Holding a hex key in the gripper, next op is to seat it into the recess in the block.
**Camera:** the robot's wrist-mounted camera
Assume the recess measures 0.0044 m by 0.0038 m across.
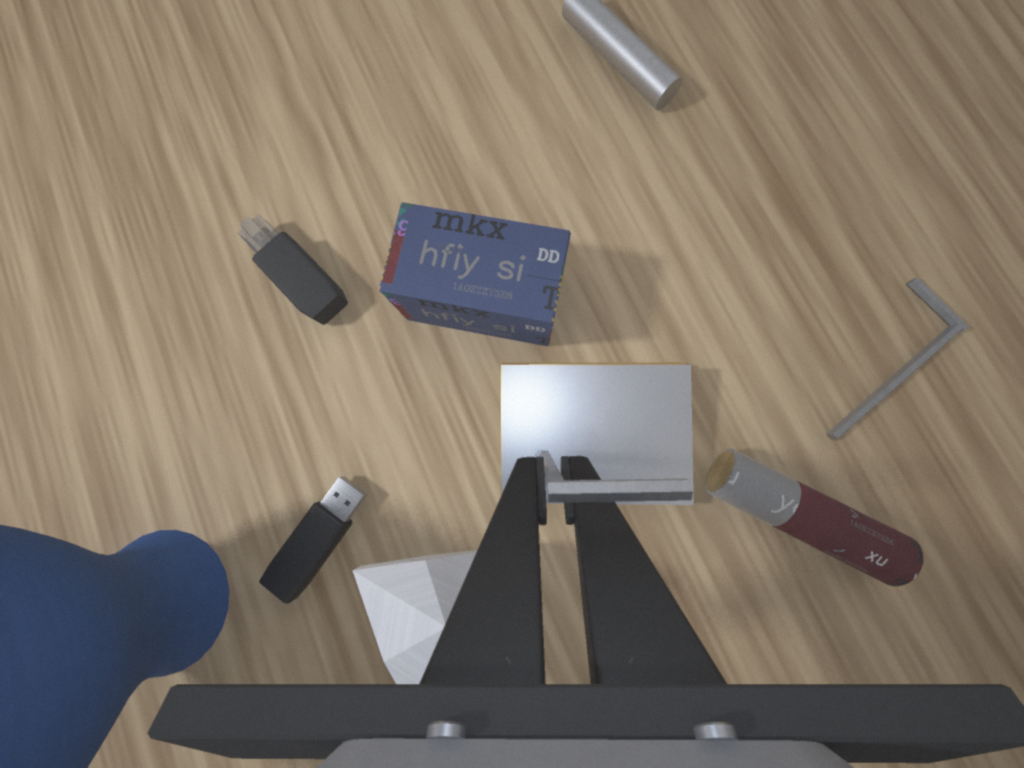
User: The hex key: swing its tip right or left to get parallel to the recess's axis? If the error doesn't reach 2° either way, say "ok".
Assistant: ok
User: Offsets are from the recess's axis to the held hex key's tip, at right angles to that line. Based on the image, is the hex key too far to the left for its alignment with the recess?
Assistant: No
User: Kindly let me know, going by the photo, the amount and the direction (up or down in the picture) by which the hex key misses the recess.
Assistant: Up, 0.6 mm
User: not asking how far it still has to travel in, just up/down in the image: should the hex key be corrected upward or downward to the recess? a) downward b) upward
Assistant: a
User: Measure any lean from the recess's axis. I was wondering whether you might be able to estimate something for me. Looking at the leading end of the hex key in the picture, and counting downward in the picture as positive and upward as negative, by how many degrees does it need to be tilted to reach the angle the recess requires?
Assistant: -2°
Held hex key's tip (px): [544, 455]
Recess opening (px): [541, 454]
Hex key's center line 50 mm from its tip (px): [553, 477]
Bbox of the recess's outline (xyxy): [535, 449, 546, 459]
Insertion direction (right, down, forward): [0.04, 0.05, 1.00]
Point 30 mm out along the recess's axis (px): [544, 467]
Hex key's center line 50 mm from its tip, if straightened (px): [553, 483]
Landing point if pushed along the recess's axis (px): [543, 452]
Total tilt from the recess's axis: 2°
